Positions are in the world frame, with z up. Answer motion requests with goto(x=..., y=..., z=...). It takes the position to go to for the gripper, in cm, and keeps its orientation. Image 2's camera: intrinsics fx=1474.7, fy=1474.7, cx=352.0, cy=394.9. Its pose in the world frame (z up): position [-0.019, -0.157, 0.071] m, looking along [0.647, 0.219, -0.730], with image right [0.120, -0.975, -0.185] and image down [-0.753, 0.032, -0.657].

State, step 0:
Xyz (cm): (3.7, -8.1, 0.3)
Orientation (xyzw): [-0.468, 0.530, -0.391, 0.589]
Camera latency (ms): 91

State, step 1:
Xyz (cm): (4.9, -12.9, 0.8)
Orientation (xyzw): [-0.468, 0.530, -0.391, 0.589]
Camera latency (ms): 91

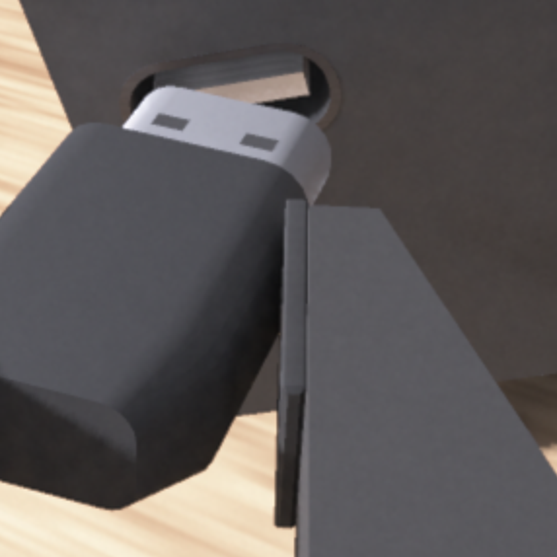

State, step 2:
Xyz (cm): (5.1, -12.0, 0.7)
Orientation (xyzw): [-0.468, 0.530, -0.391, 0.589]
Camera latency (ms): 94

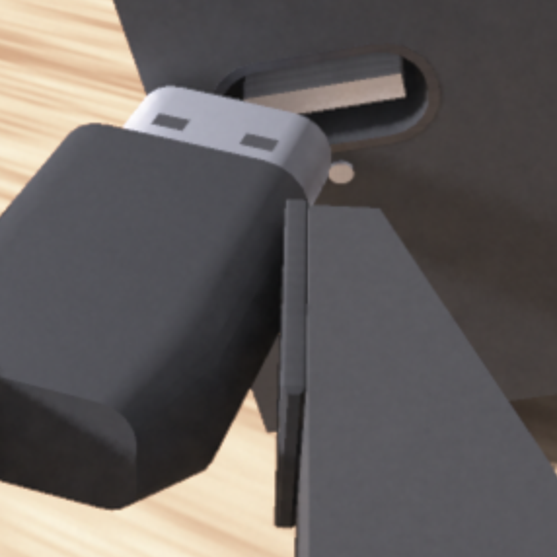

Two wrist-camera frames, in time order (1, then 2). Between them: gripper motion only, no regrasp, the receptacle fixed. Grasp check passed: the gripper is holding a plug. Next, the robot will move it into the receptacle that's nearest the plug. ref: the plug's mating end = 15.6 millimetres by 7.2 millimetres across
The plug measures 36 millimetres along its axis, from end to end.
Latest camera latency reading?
94 ms

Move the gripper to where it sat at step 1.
goto(x=4.9, y=-12.9, z=0.8)
